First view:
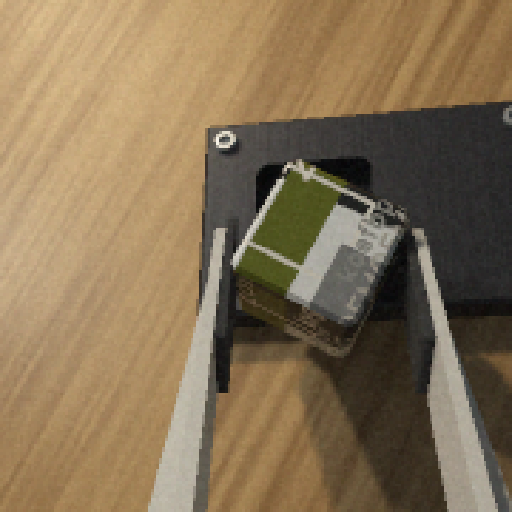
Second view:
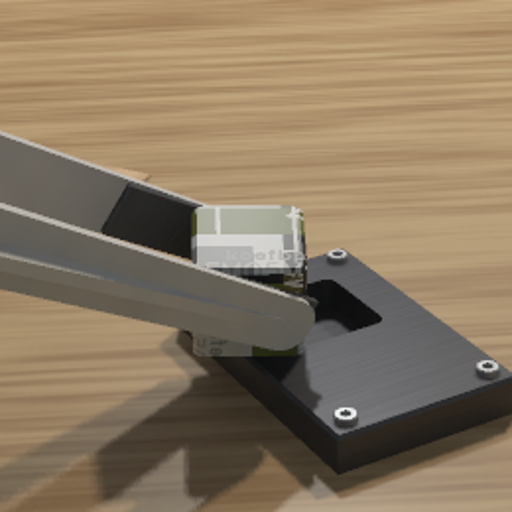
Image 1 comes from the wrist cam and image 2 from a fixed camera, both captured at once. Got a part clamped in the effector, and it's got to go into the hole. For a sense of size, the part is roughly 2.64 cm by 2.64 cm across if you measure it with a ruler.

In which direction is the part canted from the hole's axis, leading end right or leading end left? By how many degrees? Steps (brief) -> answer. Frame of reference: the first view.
Leading end at (316, 283)
20 mm back along its center line: (320, 250)
If it were straight, that would be at (302, 247)
The difference has a component of 16.1 px right
At about 5.09 px/mm, that's 16.1 / 5.09 = 3.2 mm
Its upper end leans asin(3.2 / 20) = 9° that way, so its leading end points left
Answer: Left, 9°

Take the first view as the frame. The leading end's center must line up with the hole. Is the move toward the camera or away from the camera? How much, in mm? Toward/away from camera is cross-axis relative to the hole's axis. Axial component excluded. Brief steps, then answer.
The first view: leading end at (316, 283), hole at (313, 212)
The second view: leading end at (247, 324), hole at (311, 312)
Let g be the gap along the axis, d the offset away from the first view's camera, and s the offset to the right in the first view
s ≈ -4.7 mm
In the first view it looks -14.8 mm out along the axis: 0.45 g + 0.89 d + 0.03 s = -14.8
In the second view it looks -2.3 mm out along the axis: 0.88 g + 0.36 d - 0.33 s = -2.3
Solving: g = 3.0 mm, d = -18.0 mm
Answer: Away, 18.0 mm

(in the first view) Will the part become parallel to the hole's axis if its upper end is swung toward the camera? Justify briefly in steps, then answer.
Leading end at (316, 283)
20 mm back along its center line: (320, 250)
If it were straight, that would be at (302, 247)
The difference has a component of 7.9 px toward the camera
At about 4.64 px/mm, that's 7.9 / 4.64 = 1.7 mm
Its upper end leans asin(1.7 / 20) = 5° that way, so its leading end points away from the camera
Answer: No

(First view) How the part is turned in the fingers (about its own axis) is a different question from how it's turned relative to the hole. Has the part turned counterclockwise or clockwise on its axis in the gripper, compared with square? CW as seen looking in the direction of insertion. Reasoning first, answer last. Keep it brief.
Across its leading end, its midline runs from (267, 259) to (366, 307)
Square in the fingers, that would run from (260, 282) to (371, 283)
So it's rolled about 27° clockwise
Answer: Clockwise

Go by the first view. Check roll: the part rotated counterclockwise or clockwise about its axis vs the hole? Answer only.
Clockwise

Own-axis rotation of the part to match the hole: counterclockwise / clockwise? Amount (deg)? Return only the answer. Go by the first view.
Counterclockwise, 27°
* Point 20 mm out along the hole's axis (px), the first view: (299, 171)
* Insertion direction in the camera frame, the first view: [0.17, 0.35, 0.92]
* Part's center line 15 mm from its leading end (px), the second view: (248, 274)
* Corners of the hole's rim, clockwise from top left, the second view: (237, 304), (330, 277), (387, 320), (290, 350)
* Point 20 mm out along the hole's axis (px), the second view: (309, 240)
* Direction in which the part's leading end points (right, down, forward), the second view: [-0.05, 0.79, 0.61]
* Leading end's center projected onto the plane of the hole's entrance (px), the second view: (247, 334)
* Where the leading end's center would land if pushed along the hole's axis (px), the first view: (318, 287)
